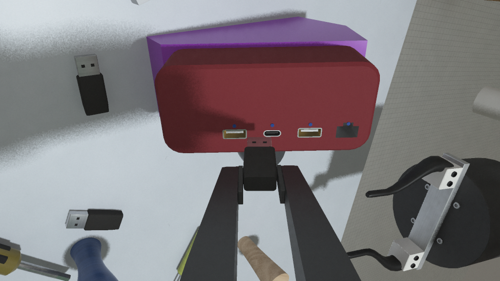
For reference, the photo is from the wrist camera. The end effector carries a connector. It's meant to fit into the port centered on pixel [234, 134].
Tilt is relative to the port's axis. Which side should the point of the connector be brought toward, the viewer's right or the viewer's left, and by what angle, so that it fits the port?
The viewer's left, 2°

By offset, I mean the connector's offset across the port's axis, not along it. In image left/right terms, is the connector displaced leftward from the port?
No

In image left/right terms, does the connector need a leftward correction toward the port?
Yes

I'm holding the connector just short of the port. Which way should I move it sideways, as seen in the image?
Left.

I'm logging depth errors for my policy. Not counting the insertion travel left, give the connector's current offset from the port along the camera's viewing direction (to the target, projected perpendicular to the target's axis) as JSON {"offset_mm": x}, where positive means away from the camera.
{"offset_mm": -4.2}

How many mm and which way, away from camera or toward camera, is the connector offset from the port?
4.2 mm toward the camera.

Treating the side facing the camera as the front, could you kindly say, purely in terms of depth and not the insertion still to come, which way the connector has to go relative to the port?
Toward the back
